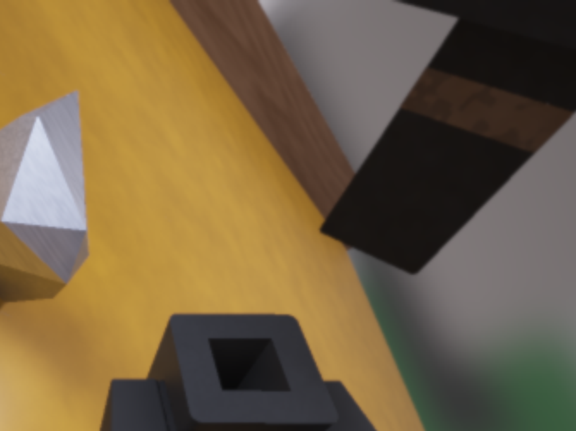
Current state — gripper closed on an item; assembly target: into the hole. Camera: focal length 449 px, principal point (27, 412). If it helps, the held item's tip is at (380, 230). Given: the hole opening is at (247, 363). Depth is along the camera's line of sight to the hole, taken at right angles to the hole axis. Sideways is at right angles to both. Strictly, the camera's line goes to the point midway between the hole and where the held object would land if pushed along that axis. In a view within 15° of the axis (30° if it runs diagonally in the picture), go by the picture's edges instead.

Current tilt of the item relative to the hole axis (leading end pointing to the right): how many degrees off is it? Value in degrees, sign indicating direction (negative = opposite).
-1
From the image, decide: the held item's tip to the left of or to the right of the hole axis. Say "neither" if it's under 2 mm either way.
right
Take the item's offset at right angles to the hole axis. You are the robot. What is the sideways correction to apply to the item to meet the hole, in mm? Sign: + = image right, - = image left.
-4 mm
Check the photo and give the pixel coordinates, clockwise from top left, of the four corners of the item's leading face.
(353, 192), (441, 229), (412, 275), (319, 232)
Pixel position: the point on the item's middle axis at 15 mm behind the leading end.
(502, 79)
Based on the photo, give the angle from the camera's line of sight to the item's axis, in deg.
61°
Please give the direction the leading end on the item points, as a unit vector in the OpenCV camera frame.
[-0.01, 0.51, 0.86]
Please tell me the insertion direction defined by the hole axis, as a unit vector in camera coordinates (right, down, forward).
[-0.01, 0.53, 0.85]
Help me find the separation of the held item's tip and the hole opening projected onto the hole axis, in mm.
26 mm
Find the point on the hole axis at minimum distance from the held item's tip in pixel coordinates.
(342, 224)
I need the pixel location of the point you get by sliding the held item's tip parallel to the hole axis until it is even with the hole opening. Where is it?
(274, 369)
